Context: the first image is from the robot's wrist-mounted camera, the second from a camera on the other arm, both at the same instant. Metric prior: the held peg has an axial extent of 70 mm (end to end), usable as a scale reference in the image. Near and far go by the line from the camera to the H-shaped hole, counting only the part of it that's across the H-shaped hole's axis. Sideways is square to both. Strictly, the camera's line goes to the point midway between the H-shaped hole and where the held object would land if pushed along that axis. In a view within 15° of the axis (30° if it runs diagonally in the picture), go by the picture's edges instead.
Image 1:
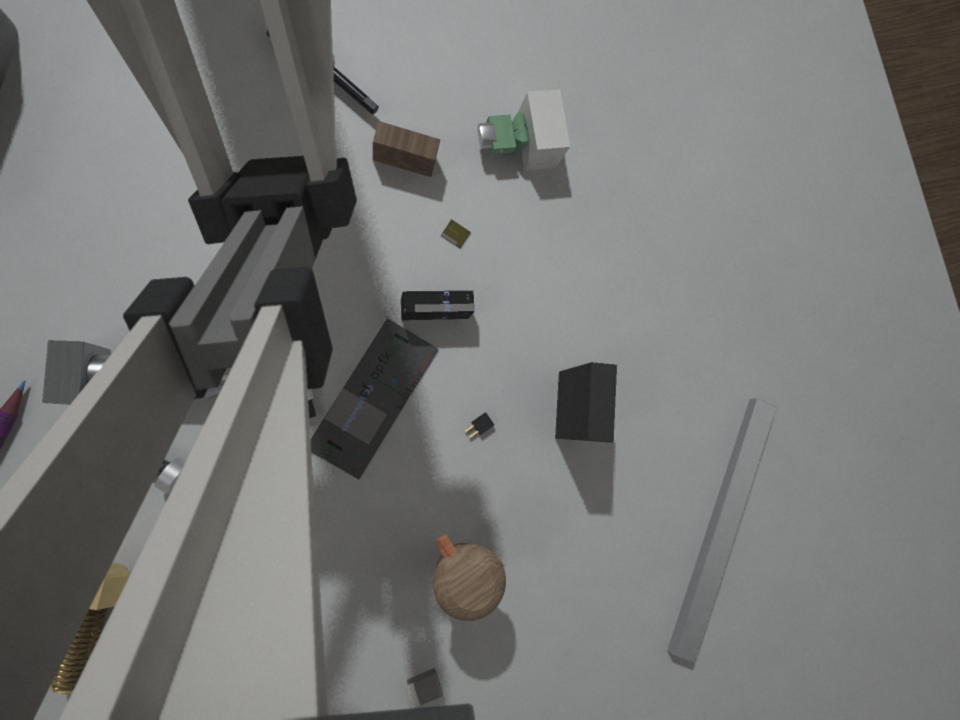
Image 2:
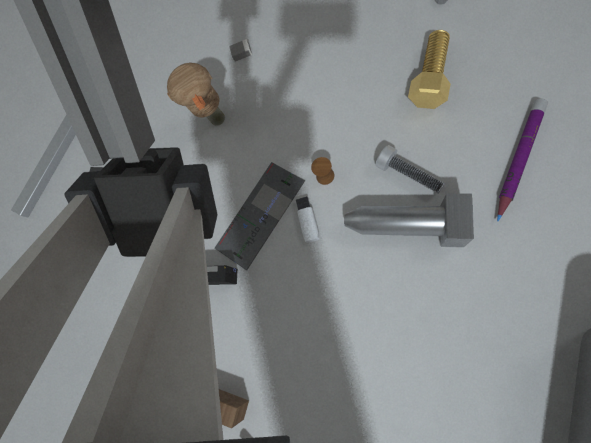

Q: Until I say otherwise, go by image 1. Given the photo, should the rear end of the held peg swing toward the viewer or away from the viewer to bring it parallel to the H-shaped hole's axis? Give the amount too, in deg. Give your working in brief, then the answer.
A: Tip at (281, 235)
50 mm back along its center line: (243, 312)
If it were straight, that would be at (238, 316)
The difference has a component of 6.1 px toward the viewer
At about 3.3 px/mm, that's 6.1 / 3.3 = 1.8 mm
Its rear end leans asin(1.8 / 50) = 2° that way, so its tip points away from the viewer
Answer: 2° away
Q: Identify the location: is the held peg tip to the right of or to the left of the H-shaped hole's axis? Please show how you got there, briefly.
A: Tip at (281, 235), H-shaped hole at (269, 232)
Gap along the axis ≈ 3.3 mm
Pushed straight in, it lands at (283, 231)
Its miss has a component of 11.9 px to the right
Scale that way ≈ 3.34 px/mm
Offset = 11.9 / 3.34 = 3.6 mm
Answer: right
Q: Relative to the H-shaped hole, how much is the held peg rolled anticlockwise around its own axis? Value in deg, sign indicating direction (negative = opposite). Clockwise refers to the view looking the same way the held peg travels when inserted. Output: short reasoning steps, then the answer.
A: Across its tip, its midline runs from (255, 238) to (307, 233)
Matched to the H-shaped hole, that would run from (255, 237) to (307, 233)
So it's rolled about 1° anticlockwise
Answer: +1
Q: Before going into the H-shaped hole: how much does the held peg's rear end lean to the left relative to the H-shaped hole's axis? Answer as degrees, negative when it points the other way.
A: -1
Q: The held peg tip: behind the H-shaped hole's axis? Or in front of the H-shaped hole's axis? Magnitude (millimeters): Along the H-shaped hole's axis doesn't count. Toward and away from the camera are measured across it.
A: 2.6 mm in front
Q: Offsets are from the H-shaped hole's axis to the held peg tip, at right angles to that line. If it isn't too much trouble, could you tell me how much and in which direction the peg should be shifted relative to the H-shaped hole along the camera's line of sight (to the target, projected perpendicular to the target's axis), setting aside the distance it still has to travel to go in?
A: 2.6 mm away from the camera
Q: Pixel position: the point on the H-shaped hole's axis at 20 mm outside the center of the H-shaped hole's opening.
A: (254, 259)
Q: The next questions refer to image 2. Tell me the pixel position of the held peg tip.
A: (124, 153)
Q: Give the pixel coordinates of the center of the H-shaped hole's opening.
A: (139, 161)
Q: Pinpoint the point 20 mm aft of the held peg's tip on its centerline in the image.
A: (103, 99)
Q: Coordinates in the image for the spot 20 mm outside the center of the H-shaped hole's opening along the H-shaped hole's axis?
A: (121, 108)
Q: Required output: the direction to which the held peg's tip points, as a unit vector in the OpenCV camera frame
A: [0.09, 0.80, 0.59]
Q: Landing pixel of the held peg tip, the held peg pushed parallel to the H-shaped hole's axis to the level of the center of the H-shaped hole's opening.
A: (127, 161)
